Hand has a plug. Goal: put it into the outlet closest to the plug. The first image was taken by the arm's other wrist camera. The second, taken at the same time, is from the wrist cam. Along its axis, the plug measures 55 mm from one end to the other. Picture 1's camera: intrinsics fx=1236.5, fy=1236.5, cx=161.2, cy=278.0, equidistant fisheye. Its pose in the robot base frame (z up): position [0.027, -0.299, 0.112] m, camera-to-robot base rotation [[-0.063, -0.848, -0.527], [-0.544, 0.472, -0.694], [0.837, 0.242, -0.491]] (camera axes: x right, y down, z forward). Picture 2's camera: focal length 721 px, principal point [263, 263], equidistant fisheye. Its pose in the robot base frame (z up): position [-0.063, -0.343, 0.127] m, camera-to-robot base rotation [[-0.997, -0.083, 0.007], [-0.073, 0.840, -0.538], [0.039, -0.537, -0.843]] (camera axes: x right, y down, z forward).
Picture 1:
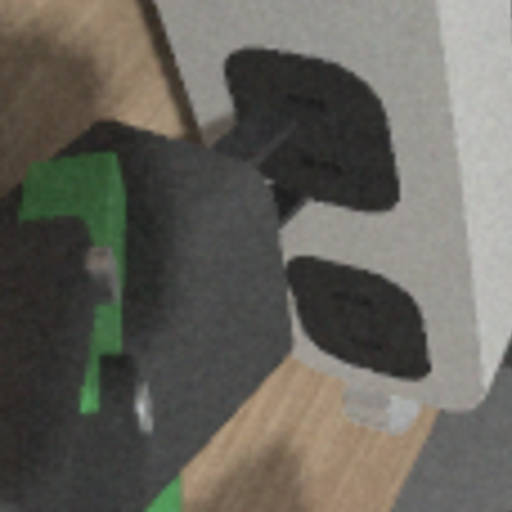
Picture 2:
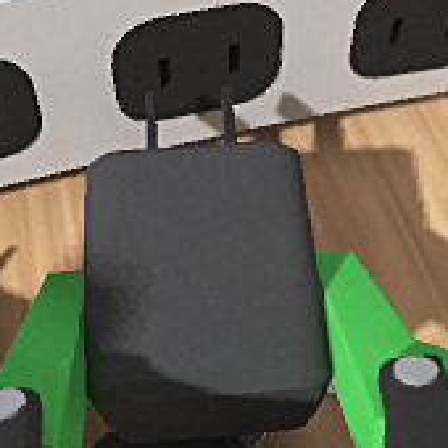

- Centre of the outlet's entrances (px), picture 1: [311, 134]
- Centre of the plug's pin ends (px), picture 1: [284, 154]
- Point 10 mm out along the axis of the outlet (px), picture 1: [281, 186]
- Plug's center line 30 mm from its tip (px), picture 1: [143, 286]
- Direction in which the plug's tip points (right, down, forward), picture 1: [0.62, -0.59, 0.52]
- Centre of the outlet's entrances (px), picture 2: [200, 65]
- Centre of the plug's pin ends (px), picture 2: [188, 97]
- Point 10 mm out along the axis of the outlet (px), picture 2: [215, 103]
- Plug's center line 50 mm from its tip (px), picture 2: [210, 387]
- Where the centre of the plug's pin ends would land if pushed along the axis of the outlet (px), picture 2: [178, 69]
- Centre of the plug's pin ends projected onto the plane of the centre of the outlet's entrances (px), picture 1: [308, 115]
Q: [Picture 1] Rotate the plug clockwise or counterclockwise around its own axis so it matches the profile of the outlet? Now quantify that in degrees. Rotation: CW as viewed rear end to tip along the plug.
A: Clockwise, 1.0°
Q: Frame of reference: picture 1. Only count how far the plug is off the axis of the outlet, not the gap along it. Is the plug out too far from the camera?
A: No
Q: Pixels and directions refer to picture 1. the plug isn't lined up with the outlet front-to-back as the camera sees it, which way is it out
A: forward, toward the camera
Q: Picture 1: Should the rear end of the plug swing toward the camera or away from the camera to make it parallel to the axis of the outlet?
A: Away
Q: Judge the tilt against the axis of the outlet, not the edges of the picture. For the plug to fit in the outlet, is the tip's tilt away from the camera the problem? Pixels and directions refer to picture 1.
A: Yes
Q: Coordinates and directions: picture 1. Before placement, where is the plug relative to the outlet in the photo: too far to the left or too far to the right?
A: It's too far to the left.
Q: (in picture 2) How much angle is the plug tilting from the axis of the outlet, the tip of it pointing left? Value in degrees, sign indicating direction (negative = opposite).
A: -12.7
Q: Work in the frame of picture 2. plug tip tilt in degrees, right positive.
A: 12.7
